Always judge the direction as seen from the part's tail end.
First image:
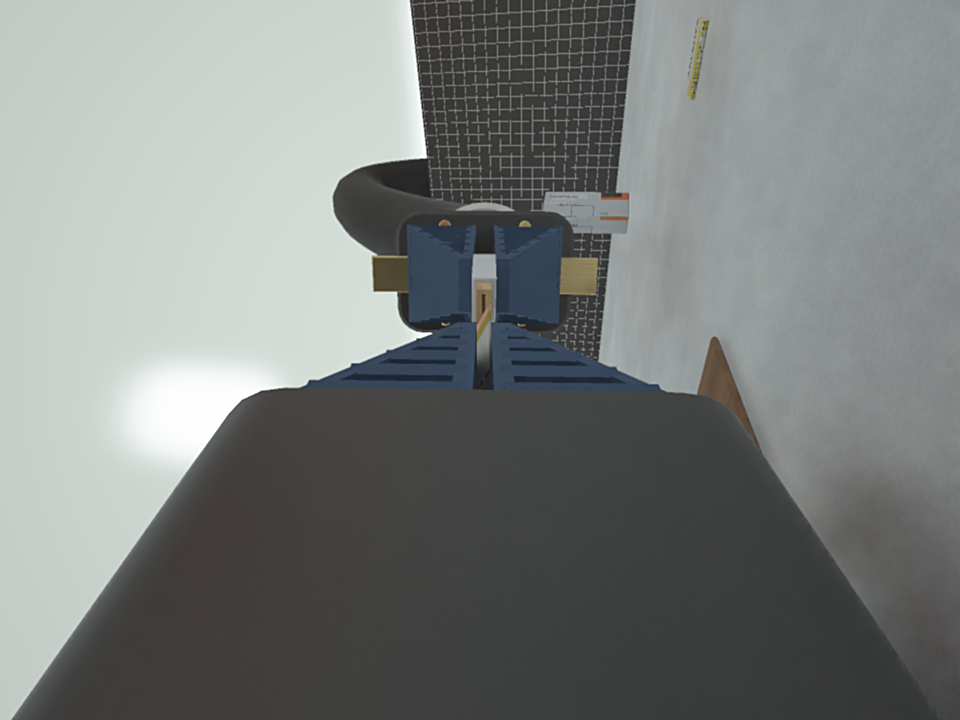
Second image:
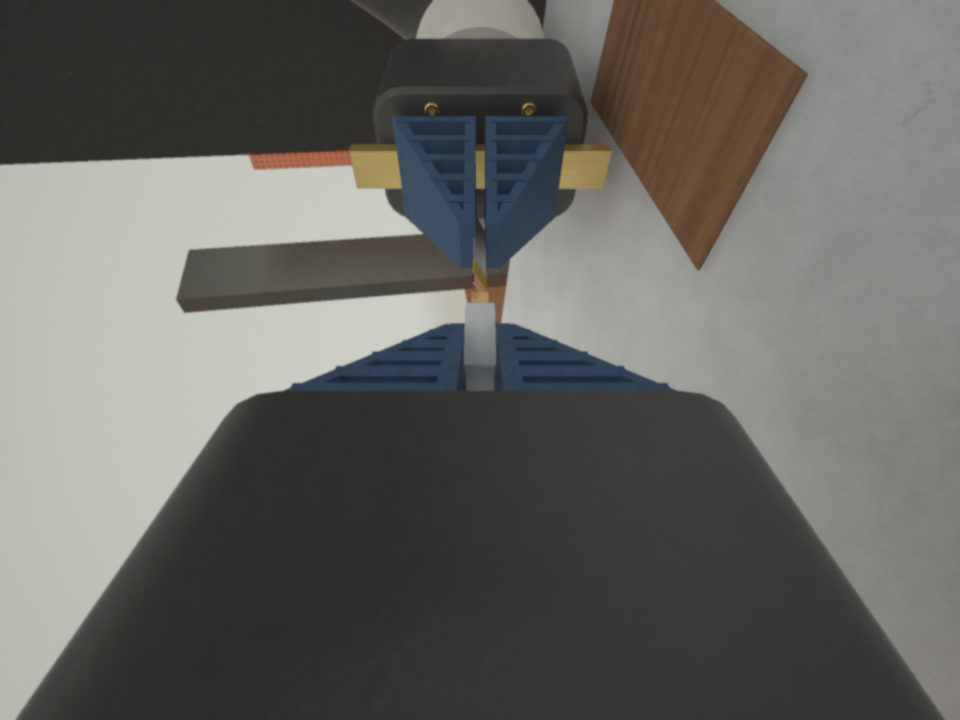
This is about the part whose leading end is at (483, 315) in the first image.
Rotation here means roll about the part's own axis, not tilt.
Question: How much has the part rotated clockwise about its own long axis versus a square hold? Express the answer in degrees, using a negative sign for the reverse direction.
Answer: +25

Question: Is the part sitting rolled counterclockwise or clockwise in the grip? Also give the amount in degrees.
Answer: Clockwise, 25°
